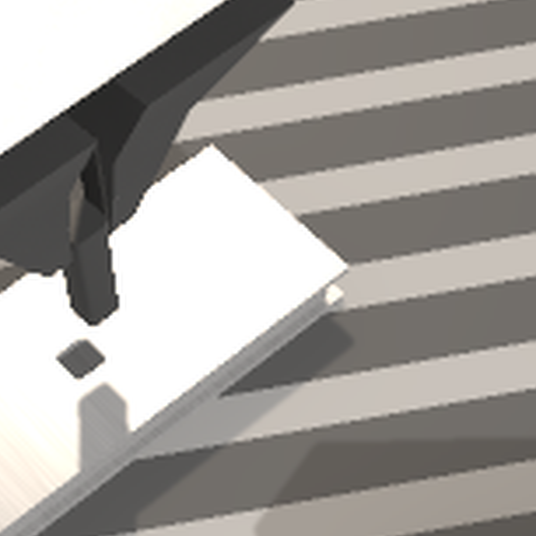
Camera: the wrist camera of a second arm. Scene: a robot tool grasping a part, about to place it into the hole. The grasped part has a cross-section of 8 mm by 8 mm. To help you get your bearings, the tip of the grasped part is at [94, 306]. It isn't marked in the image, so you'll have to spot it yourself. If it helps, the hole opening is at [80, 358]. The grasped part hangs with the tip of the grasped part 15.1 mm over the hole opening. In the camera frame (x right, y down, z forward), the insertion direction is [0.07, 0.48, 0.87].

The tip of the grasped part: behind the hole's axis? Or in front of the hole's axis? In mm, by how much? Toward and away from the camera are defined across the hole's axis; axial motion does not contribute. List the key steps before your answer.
Leading end at [94, 306], hole at [80, 358]
Gap along the axis ≈ 15.1 mm
Pushed straight in, it lands at [98, 344]
Its miss has a component of 11.4 px away from the viewer
Scale that way ≈ 4.07 px/mm
Offset = 11.4 / 4.07 = 2.8 mm
Final answer: 2.8 mm behind

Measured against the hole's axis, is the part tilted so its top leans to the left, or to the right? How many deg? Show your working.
Leading end at [94, 306]
30 mm back along its center line: [79, 221]
If it were straight, that would be at [84, 217]
The difference has a component of 5.7 px to the left
At about 5.51 px/mm, that's 5.7 / 5.51 = 1.0 mm
Its top leans asin(1.0 / 30) = 2° that way, so its leading end points to the right
Final answer: 2° left

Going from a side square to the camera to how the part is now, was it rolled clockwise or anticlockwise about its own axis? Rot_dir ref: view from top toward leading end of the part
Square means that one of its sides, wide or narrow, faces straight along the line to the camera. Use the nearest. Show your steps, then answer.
Across its leading end, its midline runs from [79, 317] to [109, 294]
Square to the camera, that would run from [75, 309] to [114, 302]
So it's rolled about 31° anticlockwise
Final answer: anticlockwise

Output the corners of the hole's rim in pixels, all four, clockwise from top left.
[53, 356], [83, 334], [108, 359], [77, 382]
